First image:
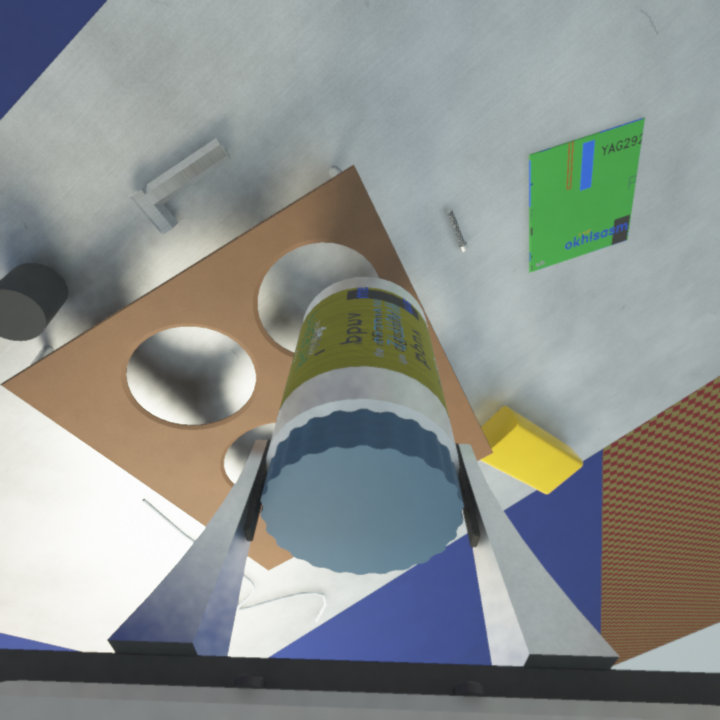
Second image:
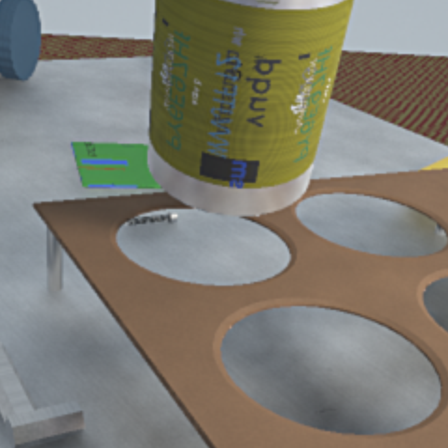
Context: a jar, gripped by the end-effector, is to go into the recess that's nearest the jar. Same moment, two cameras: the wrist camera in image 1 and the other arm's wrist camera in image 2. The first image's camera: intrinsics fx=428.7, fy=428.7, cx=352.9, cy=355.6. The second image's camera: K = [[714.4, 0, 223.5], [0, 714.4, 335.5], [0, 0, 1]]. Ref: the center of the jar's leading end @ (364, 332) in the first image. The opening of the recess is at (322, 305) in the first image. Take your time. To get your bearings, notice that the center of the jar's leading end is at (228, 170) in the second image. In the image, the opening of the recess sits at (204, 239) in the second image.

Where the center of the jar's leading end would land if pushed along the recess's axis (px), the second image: (221, 222)
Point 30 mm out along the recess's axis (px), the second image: (215, 147)
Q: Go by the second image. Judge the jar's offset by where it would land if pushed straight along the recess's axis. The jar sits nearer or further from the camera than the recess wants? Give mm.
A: Further, 15.0 mm.
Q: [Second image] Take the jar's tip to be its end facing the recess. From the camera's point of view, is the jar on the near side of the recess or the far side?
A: The far side.
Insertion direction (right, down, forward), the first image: [-0.22, -0.54, 0.81]
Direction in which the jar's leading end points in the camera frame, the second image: [-0.12, 0.68, 0.73]
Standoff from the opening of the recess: 18.2 mm
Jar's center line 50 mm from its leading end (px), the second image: (251, 13)
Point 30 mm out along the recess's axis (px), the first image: (334, 339)
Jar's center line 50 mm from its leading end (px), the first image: (363, 411)
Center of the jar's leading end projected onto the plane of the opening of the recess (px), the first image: (354, 312)
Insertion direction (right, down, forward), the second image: [-0.13, 0.83, 0.54]
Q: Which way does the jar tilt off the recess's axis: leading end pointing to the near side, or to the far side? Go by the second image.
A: Far side
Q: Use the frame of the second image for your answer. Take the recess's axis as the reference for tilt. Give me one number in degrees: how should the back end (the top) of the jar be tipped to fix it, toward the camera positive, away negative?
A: -14.1°
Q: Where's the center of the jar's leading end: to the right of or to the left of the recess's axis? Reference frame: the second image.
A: Right
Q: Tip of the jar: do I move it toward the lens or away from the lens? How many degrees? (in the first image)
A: Toward the lens, 5.1°
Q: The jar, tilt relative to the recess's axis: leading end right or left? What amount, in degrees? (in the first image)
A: Right, 13.2 deg
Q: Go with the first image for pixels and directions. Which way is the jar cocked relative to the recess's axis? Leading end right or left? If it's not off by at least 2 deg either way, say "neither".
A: Right
